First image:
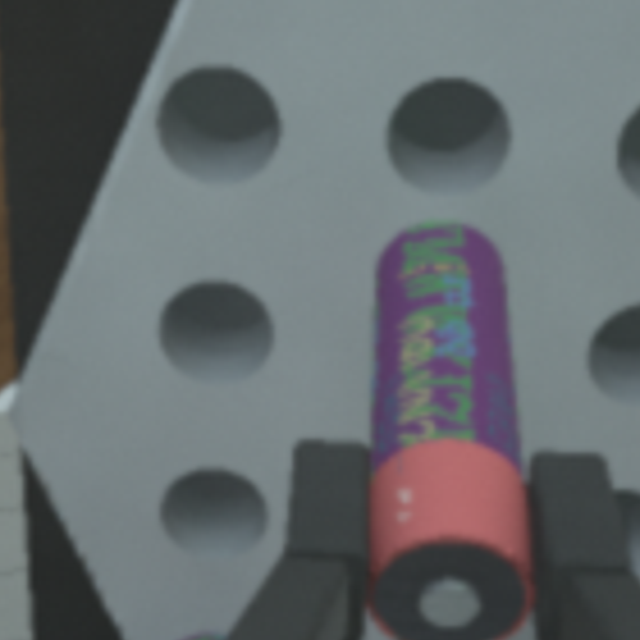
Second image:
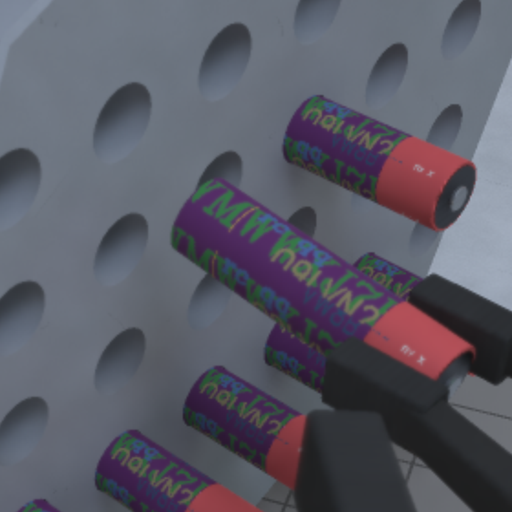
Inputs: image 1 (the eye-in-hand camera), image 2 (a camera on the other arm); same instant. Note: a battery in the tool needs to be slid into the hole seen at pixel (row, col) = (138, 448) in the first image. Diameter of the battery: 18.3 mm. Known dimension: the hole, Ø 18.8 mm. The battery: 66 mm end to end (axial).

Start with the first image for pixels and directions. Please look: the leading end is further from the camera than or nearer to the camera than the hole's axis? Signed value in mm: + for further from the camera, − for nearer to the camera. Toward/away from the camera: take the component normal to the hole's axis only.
12
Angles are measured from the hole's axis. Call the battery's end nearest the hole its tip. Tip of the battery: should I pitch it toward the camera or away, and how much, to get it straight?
Away, 8°
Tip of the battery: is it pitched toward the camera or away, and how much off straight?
Toward, 8°
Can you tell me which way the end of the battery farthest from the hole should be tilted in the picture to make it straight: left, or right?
Right
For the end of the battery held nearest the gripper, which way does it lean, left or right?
left
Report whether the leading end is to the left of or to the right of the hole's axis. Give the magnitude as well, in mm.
left, 3 mm
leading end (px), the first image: (439, 275)
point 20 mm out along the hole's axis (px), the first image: (454, 185)
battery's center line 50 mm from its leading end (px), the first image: (446, 507)
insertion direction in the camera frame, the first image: [0.03, -0.48, 0.88]
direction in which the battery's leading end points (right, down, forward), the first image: [0.05, -0.60, 0.79]
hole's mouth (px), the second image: (122, 123)
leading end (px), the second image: (198, 213)
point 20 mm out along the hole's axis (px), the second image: (192, 157)
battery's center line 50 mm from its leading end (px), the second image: (385, 343)
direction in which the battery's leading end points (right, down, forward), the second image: [-0.68, -0.56, 0.47]
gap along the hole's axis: 23 mm
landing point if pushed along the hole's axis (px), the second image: (118, 172)
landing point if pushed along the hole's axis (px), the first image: (434, 214)
